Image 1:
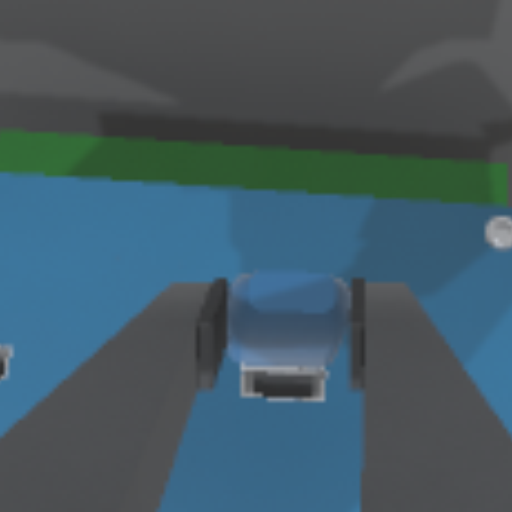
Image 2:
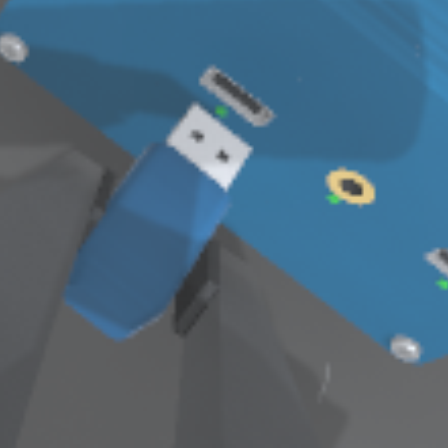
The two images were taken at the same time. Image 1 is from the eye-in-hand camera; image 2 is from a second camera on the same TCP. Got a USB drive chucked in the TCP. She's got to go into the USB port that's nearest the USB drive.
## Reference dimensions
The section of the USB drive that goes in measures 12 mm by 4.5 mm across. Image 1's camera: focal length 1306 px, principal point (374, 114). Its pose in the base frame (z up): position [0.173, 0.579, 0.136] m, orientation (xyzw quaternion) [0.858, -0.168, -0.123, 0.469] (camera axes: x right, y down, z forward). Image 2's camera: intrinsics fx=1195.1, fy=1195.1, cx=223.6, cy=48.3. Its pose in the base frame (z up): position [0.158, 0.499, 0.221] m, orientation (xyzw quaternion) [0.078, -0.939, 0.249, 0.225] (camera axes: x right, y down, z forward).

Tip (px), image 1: (279, 358)
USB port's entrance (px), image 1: (283, 381)
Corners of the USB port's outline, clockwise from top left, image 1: (244, 363), (324, 368), (322, 400), (241, 394)
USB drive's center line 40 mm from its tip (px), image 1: (291, 296)
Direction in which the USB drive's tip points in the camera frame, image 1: [-0.10, 0.37, 0.92]
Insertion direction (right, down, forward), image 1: [-0.04, 0.53, 0.85]
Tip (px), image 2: (217, 132)
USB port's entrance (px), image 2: (236, 97)
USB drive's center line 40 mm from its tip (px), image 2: (103, 301)
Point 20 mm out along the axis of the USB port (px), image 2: (183, 185)
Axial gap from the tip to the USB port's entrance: 7.3 mm
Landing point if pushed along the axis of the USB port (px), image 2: (236, 102)
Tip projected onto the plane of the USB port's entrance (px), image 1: (280, 374)
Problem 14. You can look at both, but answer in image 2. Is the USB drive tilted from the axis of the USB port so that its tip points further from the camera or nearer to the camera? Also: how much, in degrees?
Further, 11 degrees
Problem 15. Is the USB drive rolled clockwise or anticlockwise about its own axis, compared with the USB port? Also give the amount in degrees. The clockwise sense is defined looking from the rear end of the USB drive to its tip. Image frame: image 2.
Anticlockwise, 3 degrees
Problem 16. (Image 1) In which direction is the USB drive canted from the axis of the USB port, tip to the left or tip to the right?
Left
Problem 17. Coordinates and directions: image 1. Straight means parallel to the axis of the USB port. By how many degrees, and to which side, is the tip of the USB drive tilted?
3° to the left
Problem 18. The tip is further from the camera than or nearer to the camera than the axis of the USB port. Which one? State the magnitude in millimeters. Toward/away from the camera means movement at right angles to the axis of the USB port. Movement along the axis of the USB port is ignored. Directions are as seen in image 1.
Further, 1.1 mm
